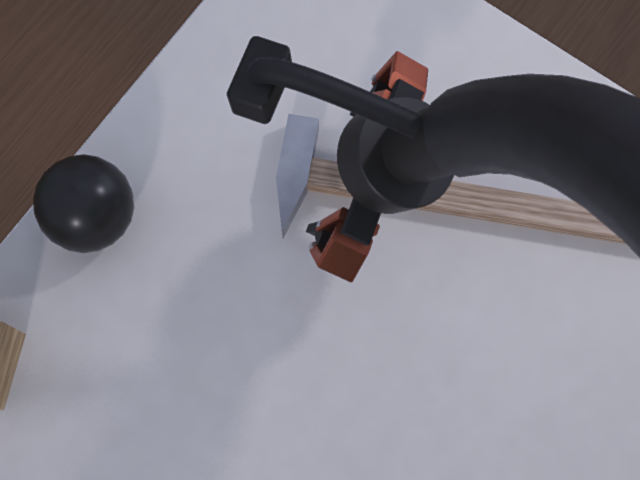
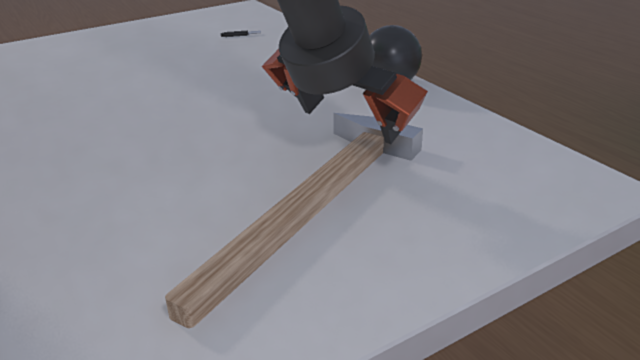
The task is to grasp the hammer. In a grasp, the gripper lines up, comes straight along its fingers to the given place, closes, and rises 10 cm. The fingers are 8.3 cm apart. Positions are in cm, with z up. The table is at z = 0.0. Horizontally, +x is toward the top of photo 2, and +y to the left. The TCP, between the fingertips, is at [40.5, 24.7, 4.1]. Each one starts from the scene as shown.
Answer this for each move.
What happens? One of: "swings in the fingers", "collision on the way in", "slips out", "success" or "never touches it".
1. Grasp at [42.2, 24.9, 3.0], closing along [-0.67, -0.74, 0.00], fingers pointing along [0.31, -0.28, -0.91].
never touches it
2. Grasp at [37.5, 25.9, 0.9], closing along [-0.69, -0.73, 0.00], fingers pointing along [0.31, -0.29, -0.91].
success
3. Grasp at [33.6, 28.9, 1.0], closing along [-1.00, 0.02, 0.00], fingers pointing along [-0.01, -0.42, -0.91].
collision on the way in
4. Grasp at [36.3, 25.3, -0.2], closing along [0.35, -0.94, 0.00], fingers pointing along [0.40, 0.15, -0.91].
collision on the way in
